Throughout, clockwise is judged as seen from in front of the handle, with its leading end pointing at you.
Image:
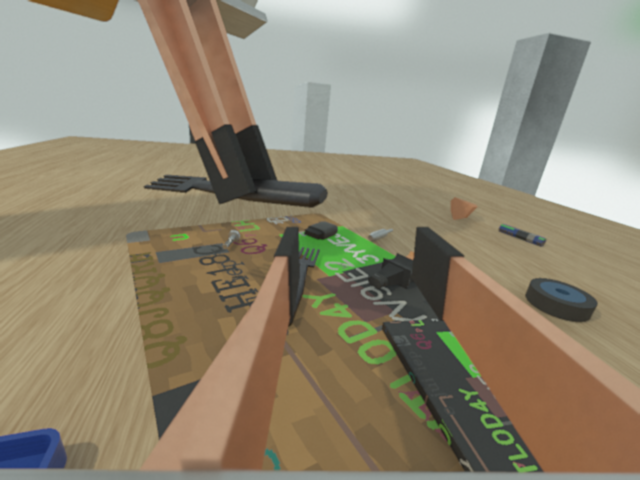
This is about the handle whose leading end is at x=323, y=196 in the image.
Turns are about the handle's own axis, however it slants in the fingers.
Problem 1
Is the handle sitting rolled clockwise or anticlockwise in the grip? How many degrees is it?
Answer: anticlockwise, 16 deg
